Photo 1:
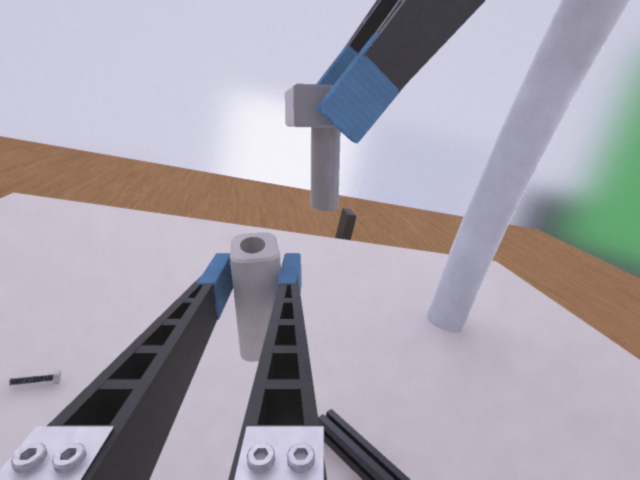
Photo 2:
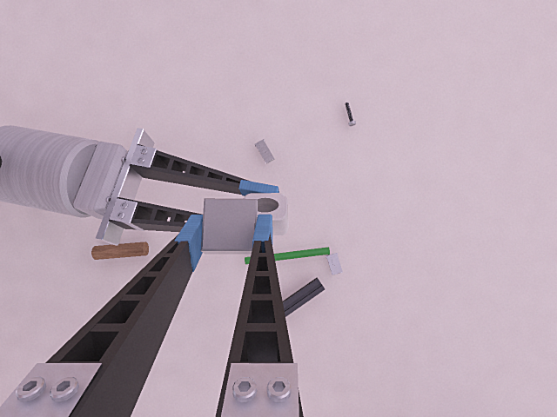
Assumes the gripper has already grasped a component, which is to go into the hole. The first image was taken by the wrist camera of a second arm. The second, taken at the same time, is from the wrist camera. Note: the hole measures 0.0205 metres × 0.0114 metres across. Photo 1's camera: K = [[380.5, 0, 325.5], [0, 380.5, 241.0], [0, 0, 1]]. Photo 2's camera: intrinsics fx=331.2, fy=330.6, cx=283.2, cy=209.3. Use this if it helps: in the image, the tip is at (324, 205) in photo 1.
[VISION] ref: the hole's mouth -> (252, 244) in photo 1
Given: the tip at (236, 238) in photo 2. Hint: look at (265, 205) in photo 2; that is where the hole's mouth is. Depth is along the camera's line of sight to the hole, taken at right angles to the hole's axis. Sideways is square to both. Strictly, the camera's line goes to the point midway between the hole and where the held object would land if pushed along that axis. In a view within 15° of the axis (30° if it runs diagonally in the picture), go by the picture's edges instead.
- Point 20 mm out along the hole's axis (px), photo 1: (249, 201)
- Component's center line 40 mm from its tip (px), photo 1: (326, 101)
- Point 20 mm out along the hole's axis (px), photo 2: (262, 195)
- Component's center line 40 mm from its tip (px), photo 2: (230, 225)
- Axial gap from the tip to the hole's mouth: 21.0 mm
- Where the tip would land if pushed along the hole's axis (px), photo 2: (241, 245)
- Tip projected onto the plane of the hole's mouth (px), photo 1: (324, 253)

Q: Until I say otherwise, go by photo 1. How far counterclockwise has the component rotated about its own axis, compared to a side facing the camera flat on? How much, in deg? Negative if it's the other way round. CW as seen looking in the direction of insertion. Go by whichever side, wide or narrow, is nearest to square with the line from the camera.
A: 11.9

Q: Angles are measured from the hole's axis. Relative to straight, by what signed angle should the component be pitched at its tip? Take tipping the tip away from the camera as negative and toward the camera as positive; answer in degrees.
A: -4.5°

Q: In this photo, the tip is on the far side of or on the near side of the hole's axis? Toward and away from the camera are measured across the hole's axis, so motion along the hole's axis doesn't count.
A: Near side

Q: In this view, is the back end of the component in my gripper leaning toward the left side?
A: No

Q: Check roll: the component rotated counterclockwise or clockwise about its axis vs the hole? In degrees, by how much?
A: 0.0°

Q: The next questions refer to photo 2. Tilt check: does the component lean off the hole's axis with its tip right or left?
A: Left

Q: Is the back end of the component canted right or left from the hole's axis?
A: Right
